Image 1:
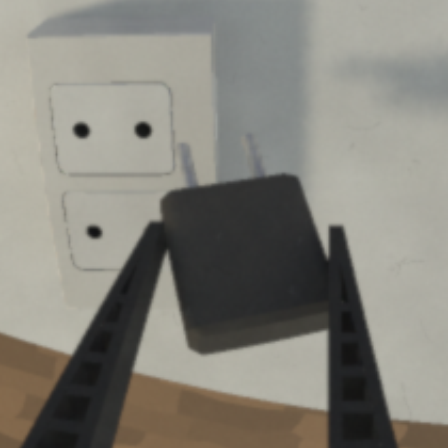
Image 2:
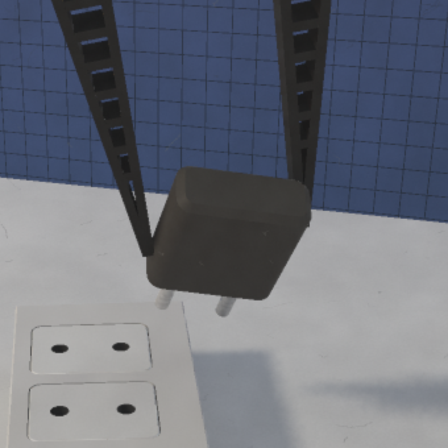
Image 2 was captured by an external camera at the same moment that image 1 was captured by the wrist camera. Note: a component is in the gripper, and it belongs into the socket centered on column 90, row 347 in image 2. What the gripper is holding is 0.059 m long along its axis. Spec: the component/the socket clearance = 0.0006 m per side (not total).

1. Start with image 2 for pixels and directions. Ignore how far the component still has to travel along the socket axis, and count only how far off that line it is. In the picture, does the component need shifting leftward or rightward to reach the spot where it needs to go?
It needs shifting leftward.
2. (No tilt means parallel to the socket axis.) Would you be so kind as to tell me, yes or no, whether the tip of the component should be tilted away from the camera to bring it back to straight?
No
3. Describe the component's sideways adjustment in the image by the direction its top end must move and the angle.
Left, 12°
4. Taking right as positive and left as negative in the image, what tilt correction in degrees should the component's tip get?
12°
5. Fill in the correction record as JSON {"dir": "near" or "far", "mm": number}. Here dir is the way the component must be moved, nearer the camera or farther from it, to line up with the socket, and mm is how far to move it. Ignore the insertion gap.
{"dir": "near", "mm": 2.8}
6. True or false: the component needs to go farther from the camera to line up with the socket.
False
